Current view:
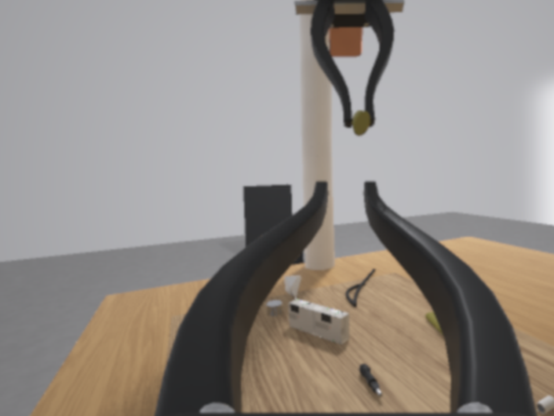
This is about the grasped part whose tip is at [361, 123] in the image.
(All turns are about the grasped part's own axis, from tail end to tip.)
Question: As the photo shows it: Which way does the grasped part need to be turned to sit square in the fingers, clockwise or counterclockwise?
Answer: counterclockwise
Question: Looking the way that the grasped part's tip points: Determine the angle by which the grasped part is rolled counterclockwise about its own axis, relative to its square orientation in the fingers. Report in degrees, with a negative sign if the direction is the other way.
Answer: 20
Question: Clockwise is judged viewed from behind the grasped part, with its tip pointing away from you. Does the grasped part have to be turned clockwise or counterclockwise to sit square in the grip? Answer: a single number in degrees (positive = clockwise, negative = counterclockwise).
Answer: 20
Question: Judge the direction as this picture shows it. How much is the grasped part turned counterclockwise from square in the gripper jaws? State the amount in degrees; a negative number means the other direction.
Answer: -20
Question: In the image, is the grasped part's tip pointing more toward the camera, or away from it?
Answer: toward
